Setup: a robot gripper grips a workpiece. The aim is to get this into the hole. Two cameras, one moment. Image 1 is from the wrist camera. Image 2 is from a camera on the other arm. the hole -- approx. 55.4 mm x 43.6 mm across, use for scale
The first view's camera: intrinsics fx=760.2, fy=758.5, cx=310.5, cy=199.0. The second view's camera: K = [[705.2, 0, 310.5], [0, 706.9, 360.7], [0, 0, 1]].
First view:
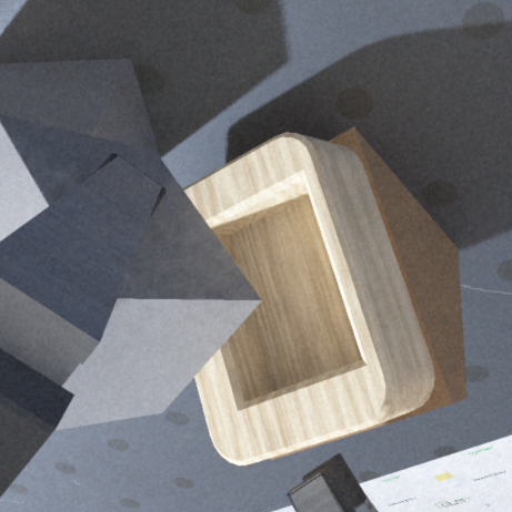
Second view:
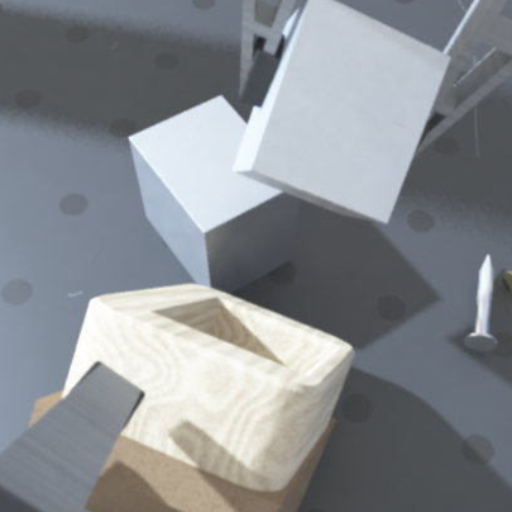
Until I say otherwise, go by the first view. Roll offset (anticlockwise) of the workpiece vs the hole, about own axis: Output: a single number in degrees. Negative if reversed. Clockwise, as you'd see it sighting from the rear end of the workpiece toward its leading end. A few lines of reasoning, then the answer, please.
Across its leading end, its midline runs from [115, 331] to [205, 220]
Matched to the hole, that would run from [106, 304] to [218, 248]
So it's rolled about 23° anticlockwise
So: +23
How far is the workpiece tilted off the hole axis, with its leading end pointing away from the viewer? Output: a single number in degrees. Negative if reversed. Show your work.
If it were straight, the workpiece would be seen about 43° from end-on
It's seen about 44° from end-on
Its rear end leans 44 - 43 = 1° away from the viewer, so its leading end points toward the viewer
So: -1
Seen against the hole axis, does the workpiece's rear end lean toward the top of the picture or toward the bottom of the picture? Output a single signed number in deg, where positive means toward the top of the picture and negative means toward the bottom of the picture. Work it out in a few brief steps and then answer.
Leading end at [159, 277]
10 mm back along its center line: [130, 276]
If it were straight, that would be at [130, 278]
The difference has a component of 1.8 px toward the top of the picture
At about 4.14 px/mm, that's 1.8 / 4.14 = 0.4 mm
Its rear end leans asin(0.4 / 10) = 2° that way, so its leading end points toward the bottom of the picture
So: +2
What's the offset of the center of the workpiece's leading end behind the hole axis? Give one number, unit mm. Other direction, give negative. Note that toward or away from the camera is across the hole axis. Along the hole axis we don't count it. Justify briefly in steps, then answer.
The first view: leading end at [159, 277], hole at [270, 291]
The second view: leading end at [302, 195], hole at [256, 330]
Let g be the gap along the axis, d the offset away from the first view's camera, and s the offset downward in the first view
s ≈ -4.8 mm
In the first view it looks 27.8 mm out along the axis: 0.58 g + 0.82 d + 0.01 s = 27.8
In the second view it looks 43.8 mm out along the axis: 0.98 g + 0.1 d - 0.17 s = 43.8
Solving: g = 43.5 mm, d = 3.2 mm
So: +3.2
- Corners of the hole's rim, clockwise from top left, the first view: [193, 233], [300, 178], [359, 360], [240, 403]
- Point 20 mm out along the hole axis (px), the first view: [228, 293]
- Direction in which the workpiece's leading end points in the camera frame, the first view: [0.55, 0.12, 0.83]
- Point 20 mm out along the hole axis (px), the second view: [277, 270]
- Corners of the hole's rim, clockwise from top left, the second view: [158, 313], [221, 299], [335, 344], [303, 371]
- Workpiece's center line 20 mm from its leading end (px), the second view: [325, 131]
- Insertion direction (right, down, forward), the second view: [-0.34, 0.92, 0.21]
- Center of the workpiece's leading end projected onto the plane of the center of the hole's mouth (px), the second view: [256, 326]
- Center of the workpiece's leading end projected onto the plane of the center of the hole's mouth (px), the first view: [260, 276]
